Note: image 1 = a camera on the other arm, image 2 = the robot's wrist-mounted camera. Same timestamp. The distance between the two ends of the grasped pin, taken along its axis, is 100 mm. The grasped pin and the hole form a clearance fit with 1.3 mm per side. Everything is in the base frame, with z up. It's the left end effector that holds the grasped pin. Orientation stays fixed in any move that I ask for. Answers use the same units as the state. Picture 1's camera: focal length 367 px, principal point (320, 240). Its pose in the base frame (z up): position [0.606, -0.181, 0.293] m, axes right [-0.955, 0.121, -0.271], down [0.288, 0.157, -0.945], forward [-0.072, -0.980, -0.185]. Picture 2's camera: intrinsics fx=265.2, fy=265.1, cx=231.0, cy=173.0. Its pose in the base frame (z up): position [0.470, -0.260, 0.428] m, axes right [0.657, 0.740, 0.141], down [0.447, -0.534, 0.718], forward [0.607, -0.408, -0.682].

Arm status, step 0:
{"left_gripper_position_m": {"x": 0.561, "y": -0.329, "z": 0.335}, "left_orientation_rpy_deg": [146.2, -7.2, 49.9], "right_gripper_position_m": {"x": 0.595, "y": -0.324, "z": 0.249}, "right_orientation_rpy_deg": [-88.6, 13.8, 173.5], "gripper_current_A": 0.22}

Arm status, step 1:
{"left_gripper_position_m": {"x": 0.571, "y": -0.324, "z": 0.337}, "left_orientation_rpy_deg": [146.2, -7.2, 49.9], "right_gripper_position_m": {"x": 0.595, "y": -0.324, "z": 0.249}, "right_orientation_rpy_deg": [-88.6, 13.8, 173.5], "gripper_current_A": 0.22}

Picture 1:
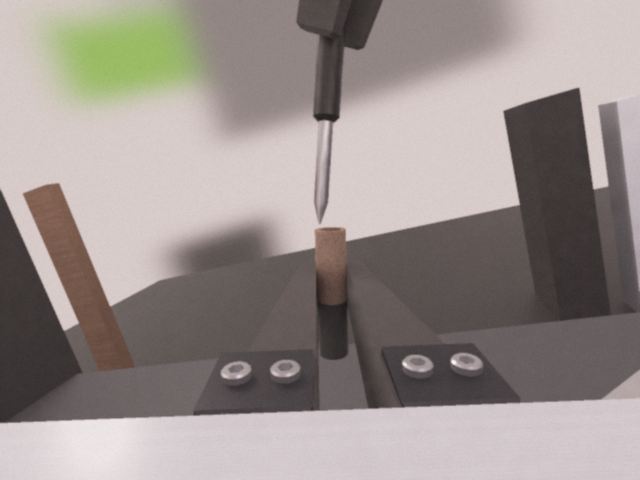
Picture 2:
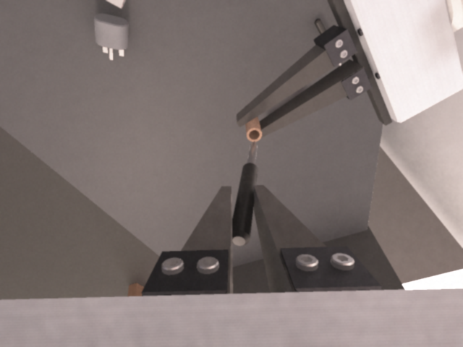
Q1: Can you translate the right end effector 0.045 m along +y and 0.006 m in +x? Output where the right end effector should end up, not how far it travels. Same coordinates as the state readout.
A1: {"x": 0.601, "y": -0.279, "z": 0.249}
